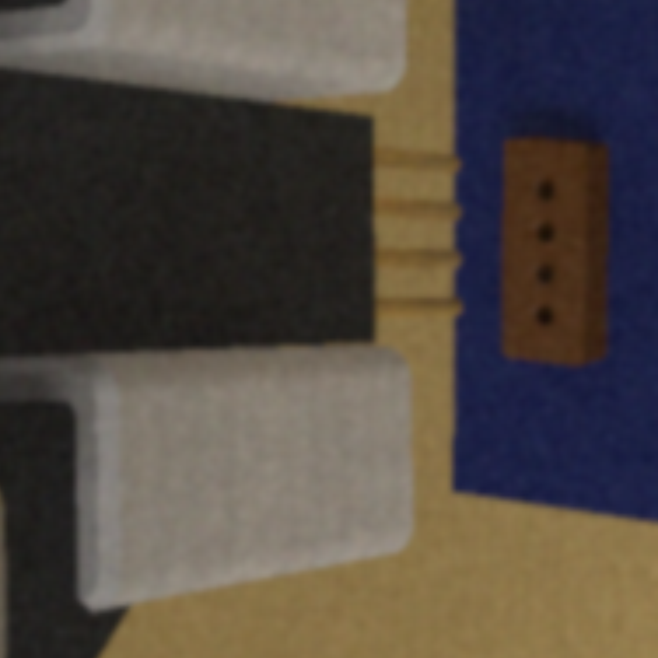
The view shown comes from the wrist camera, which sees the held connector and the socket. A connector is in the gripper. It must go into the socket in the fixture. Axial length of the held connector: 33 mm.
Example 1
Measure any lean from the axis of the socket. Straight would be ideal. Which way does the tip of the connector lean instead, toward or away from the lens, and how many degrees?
Toward the lens, 3°
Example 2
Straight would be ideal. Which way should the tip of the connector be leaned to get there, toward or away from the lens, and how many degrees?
Away from the lens, 3°
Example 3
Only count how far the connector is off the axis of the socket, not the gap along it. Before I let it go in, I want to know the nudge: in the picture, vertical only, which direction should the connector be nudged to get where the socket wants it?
Down
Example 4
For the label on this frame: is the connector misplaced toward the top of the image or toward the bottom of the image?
Top
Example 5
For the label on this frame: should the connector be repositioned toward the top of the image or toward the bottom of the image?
Bottom
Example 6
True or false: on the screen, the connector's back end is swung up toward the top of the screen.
True
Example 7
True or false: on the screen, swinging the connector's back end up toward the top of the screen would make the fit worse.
True
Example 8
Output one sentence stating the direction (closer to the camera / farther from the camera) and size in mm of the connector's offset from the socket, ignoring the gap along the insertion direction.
The connector is 2.5 mm closer to the camera.
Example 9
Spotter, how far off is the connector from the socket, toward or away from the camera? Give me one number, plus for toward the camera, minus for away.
+2.5 mm
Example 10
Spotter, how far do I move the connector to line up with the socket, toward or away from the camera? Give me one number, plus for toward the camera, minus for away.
-2.5 mm
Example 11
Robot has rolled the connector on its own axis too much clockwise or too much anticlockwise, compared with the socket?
anticlockwise
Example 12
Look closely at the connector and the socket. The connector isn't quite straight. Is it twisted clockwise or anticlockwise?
anticlockwise
